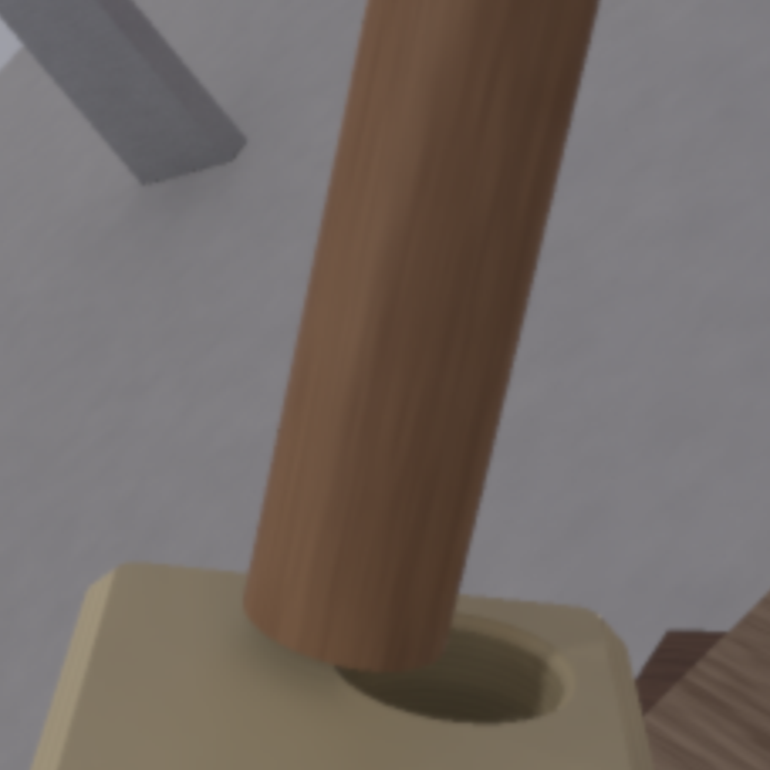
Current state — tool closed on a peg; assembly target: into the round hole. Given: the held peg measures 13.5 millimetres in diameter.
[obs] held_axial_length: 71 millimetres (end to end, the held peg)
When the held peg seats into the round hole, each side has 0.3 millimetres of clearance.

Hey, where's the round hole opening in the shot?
(453, 664)

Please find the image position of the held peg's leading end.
(344, 621)

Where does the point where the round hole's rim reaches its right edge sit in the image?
(564, 678)

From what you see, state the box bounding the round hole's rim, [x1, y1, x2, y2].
[343, 616, 564, 717]

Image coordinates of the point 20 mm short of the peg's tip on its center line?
(407, 336)

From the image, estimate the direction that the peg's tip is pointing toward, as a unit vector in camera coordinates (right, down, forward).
[-0.16, 0.94, 0.29]

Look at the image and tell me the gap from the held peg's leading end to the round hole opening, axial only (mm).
1.0

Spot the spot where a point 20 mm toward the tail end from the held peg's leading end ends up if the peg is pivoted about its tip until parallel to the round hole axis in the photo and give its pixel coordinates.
(369, 331)

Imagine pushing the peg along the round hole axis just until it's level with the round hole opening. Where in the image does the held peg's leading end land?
(342, 634)

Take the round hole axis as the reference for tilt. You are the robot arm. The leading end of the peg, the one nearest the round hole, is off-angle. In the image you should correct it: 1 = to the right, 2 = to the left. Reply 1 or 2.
1

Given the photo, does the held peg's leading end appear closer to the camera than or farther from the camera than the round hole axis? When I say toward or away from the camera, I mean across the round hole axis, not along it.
farther
